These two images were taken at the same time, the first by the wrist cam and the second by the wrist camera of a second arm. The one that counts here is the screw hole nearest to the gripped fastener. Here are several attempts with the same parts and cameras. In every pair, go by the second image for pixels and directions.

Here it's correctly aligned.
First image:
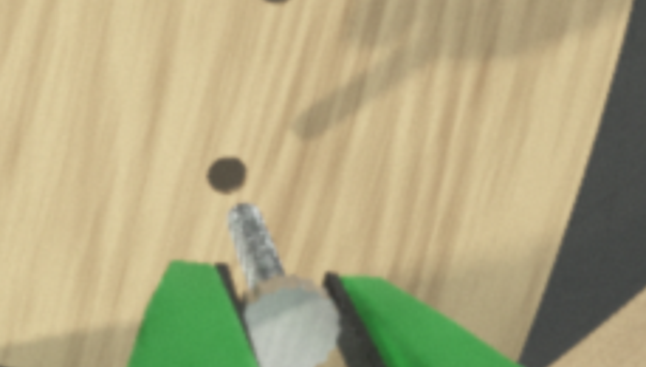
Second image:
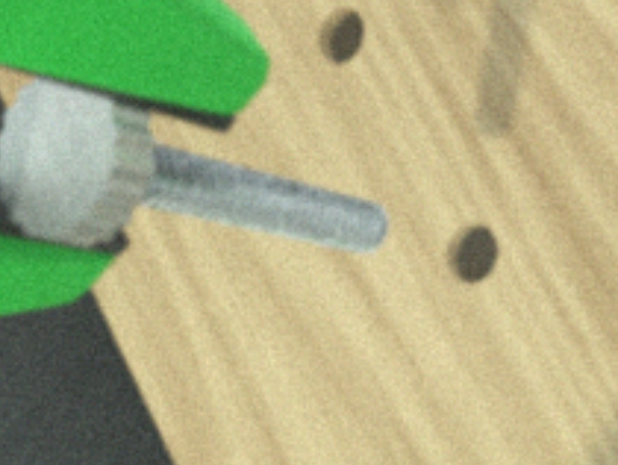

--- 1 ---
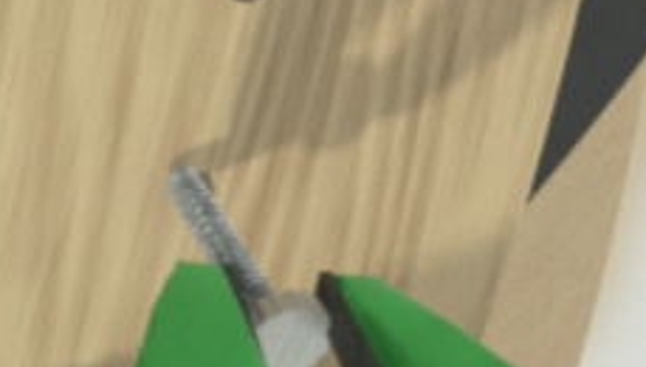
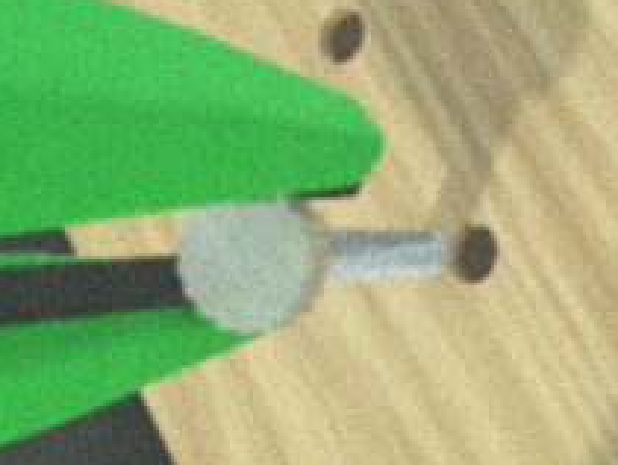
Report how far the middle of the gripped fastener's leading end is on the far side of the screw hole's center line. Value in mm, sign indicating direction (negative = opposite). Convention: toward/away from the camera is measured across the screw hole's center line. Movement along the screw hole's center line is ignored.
4.0
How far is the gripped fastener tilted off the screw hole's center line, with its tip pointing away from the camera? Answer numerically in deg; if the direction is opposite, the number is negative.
12
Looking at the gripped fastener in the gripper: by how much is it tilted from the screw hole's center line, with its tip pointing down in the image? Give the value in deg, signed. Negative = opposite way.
-6
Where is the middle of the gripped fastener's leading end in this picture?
(427, 253)
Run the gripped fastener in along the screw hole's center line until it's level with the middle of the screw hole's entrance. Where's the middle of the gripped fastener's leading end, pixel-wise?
(438, 255)
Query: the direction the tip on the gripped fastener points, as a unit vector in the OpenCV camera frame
[0.30, -0.08, 0.95]
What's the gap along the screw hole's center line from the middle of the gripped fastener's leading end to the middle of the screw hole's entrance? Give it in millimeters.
2.0 mm

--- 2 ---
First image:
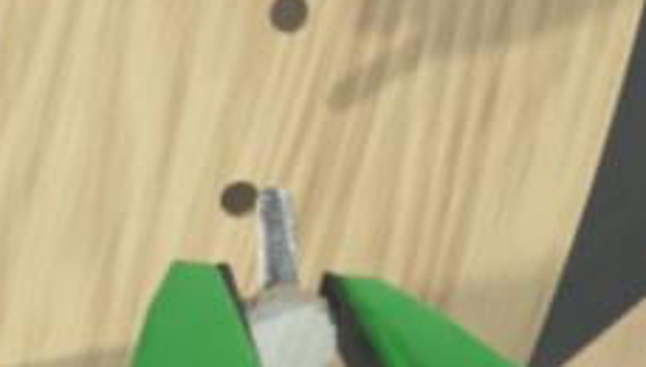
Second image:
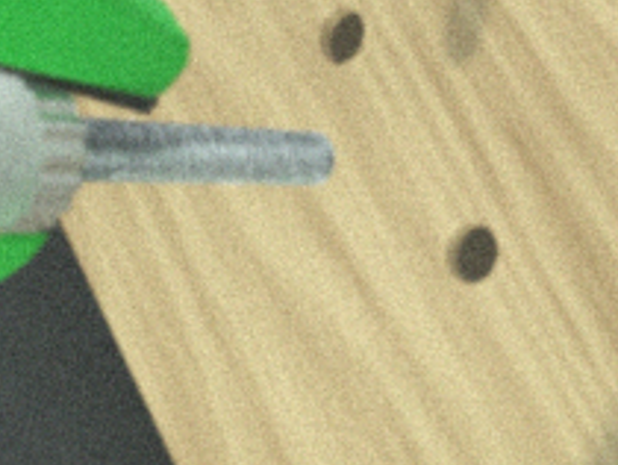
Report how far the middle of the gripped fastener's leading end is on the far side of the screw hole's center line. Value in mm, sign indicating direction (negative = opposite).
6.0
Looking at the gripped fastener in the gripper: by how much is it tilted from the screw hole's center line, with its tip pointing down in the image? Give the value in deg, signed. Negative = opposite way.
-10
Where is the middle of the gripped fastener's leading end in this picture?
(316, 158)
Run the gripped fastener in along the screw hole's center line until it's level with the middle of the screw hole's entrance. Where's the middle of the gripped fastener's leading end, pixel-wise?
(438, 195)
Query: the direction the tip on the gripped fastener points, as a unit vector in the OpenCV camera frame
[0.47, -0.11, 0.87]
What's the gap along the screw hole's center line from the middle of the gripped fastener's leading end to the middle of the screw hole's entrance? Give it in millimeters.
19.6 mm

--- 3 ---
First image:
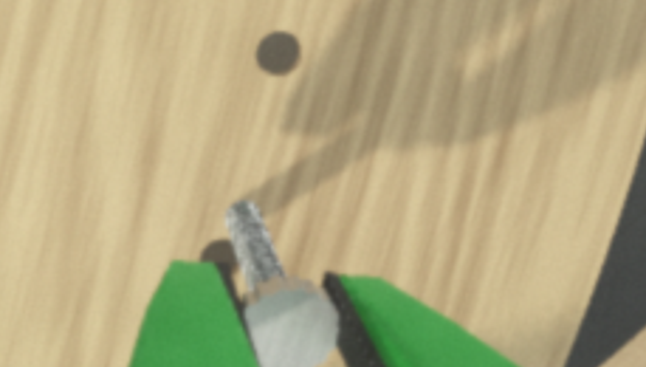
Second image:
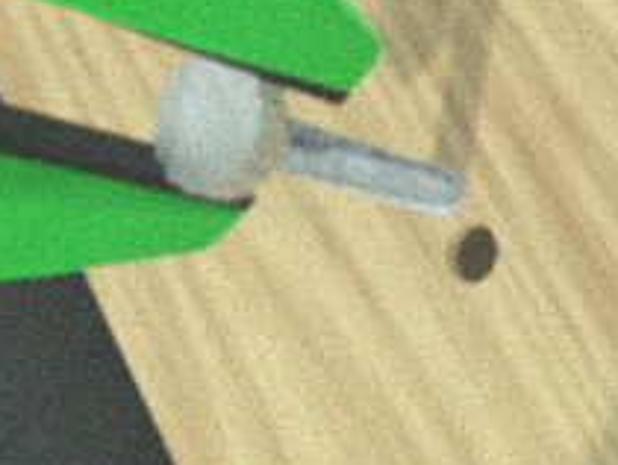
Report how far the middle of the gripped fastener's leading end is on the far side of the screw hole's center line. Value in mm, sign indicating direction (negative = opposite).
5.1
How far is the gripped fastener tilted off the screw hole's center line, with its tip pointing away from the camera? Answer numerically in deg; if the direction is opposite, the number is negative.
0
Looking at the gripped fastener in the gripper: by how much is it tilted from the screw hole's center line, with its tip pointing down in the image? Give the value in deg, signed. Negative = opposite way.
0
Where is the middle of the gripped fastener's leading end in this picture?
(444, 193)
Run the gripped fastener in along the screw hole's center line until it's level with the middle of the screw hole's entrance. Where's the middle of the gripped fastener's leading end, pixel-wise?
(445, 194)
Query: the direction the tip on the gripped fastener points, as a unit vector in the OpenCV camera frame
[0.47, 0.06, 0.88]
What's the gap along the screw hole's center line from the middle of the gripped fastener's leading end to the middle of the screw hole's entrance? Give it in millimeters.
0.2 mm

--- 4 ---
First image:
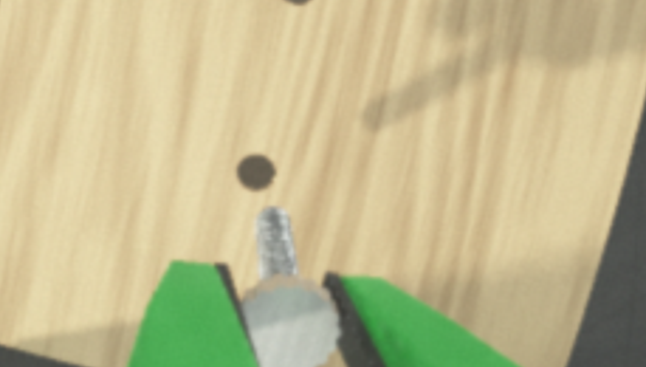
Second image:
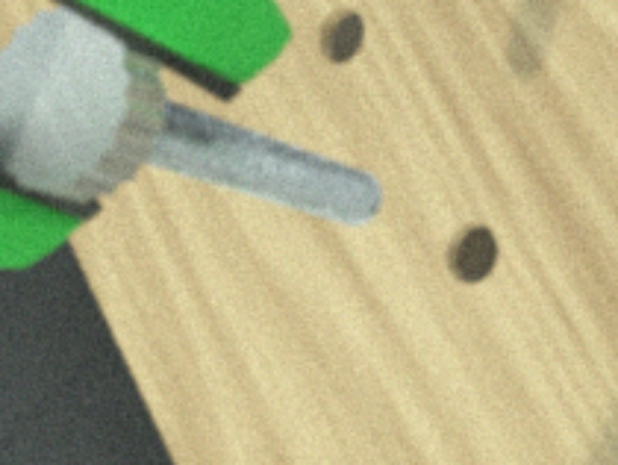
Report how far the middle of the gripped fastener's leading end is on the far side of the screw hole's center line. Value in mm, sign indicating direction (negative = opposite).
-2.2
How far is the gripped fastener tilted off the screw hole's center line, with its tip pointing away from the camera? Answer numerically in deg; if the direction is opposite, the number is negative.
5
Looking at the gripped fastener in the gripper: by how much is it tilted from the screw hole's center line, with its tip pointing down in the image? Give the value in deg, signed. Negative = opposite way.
2
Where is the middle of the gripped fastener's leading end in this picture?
(360, 199)
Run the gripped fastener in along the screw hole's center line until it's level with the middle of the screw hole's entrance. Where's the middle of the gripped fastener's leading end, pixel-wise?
(494, 236)
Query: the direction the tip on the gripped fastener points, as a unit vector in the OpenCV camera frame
[0.40, 0.07, 0.92]
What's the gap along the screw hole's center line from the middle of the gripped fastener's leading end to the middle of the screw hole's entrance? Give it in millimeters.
22.1 mm

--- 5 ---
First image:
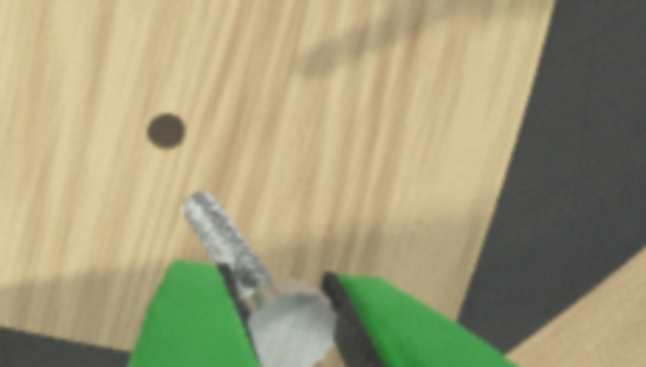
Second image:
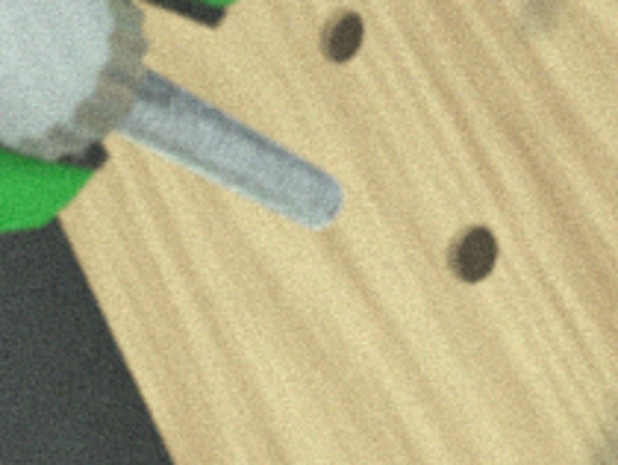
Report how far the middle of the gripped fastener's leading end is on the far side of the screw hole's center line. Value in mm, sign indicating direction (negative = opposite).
-2.7
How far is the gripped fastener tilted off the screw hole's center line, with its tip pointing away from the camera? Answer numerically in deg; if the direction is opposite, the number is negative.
9
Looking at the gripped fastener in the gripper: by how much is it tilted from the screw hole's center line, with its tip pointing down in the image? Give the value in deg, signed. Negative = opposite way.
8
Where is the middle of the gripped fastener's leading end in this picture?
(319, 201)
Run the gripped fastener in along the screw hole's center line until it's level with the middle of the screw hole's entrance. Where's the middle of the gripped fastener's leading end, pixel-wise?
(496, 247)
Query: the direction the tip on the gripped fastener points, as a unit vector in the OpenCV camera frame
[0.30, 0.15, 0.94]
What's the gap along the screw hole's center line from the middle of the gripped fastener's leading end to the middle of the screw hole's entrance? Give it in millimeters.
27.8 mm
